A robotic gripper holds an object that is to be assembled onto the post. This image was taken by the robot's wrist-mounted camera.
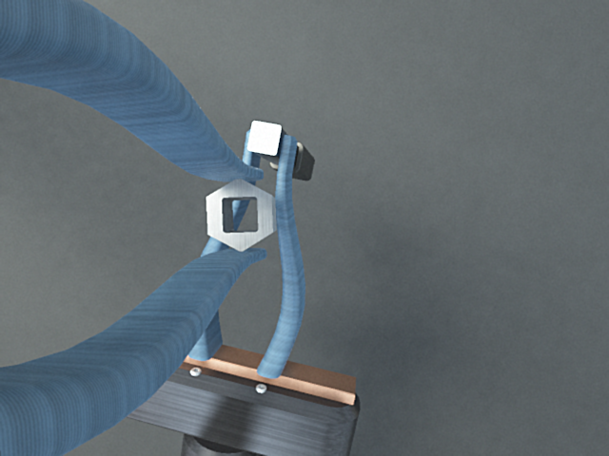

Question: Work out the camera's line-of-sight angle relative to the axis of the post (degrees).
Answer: 16.7°
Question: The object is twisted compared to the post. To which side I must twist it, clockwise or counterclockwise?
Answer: Clockwise
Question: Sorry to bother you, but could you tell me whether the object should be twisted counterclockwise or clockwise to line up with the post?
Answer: Clockwise
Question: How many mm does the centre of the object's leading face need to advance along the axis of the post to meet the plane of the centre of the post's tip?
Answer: 3 mm
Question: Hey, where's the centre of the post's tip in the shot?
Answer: (264, 138)
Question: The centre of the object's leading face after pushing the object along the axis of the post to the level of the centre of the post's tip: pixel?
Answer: (250, 215)
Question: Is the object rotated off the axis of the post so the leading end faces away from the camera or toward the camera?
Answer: away
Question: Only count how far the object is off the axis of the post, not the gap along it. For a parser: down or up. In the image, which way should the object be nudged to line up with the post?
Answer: up
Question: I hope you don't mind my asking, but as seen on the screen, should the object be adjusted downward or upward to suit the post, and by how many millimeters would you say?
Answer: Upward, 34 mm
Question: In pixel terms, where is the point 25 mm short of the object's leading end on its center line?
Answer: (240, 214)
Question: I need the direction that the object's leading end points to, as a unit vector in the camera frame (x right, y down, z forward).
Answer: [-0.02, -0.03, 1.00]
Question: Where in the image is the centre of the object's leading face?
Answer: (248, 215)
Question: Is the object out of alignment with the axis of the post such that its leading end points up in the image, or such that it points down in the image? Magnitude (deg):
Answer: down, 3.6°
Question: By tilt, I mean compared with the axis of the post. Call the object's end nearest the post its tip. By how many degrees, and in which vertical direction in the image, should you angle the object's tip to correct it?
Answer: 3.6° up
